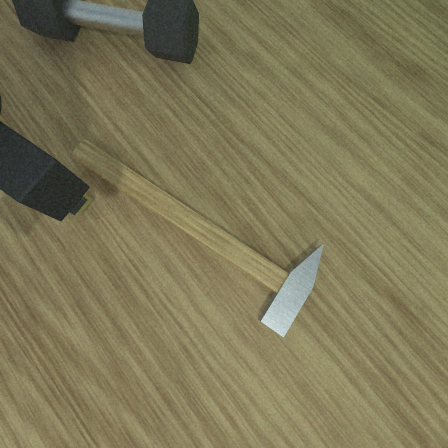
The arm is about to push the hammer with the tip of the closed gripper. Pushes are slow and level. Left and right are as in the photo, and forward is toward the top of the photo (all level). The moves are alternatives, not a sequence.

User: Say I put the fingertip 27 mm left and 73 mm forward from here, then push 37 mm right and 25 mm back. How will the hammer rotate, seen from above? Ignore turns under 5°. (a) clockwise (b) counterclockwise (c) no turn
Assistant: c

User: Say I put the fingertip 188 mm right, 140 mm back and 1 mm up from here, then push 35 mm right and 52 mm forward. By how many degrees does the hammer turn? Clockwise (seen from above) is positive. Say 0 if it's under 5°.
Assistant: -24

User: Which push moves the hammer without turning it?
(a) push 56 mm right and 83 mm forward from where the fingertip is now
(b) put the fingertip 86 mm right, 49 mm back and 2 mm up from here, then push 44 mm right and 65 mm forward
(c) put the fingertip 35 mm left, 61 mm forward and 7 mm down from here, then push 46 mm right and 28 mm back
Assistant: (c)
